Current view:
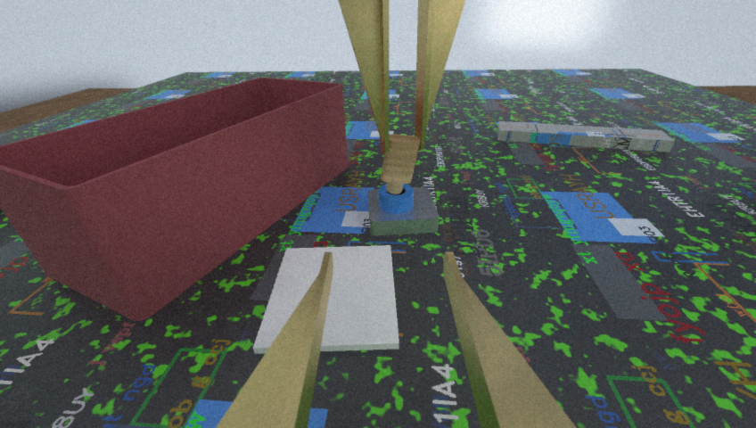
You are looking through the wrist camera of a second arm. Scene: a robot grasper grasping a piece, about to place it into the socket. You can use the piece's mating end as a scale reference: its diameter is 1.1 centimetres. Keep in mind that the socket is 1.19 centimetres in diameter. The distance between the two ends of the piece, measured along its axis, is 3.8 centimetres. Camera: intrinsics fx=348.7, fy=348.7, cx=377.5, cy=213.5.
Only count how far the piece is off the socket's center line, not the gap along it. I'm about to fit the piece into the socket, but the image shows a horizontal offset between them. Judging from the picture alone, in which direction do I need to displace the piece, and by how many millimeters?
Right, 1.3 mm.

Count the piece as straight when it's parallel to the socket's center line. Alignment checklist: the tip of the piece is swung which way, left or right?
left

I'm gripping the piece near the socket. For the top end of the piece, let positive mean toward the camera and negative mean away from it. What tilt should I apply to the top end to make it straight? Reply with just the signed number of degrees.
-9
